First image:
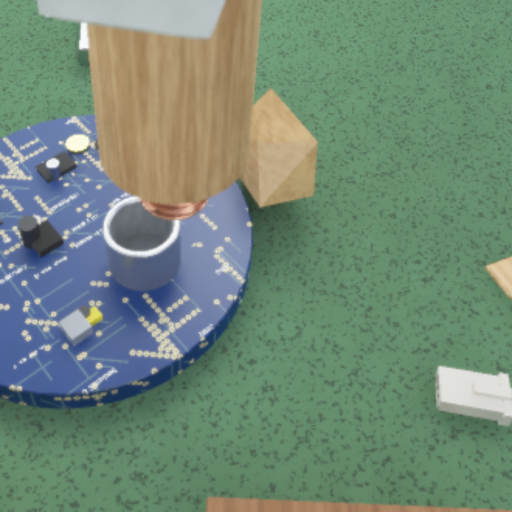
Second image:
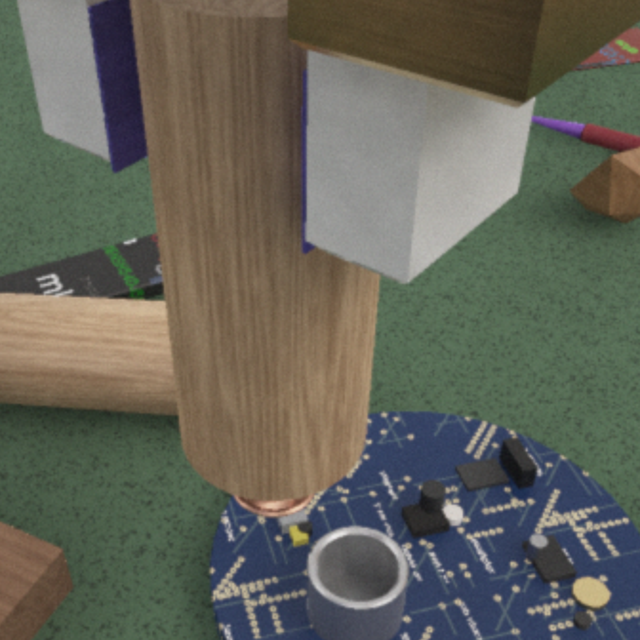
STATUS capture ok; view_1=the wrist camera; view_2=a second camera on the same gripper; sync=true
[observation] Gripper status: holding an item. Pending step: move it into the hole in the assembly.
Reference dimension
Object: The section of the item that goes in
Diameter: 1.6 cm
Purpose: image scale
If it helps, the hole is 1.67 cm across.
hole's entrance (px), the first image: [141, 224]
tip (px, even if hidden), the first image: [174, 194]
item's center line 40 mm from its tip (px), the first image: [173, 48]
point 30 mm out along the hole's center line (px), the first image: [133, 143]
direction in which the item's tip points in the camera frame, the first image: [0.01, 0.75, 0.66]
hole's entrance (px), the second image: [358, 564]
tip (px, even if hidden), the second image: [274, 485]
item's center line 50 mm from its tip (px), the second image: [270, 253]
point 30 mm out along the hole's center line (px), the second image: [366, 462]
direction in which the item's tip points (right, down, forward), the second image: [0.03, 0.72, 0.69]
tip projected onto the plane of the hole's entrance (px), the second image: [276, 577]
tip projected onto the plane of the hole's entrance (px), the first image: [177, 267]

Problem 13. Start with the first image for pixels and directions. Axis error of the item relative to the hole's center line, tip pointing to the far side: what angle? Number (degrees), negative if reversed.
-1

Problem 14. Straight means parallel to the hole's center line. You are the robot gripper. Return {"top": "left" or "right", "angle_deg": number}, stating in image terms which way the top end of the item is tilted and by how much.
{"top": "right", "angle_deg": 2}

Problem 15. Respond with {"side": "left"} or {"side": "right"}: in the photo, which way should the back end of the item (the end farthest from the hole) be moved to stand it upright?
{"side": "left"}

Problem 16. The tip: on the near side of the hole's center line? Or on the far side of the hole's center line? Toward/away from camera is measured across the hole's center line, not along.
near side

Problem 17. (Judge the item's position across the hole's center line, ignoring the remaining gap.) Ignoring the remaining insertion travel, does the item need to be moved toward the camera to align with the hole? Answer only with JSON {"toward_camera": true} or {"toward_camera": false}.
{"toward_camera": false}

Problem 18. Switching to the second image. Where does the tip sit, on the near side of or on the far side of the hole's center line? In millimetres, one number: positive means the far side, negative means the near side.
-4

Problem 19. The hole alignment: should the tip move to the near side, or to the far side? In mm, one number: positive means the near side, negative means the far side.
-4

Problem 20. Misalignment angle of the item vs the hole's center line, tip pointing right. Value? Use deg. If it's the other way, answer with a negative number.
0
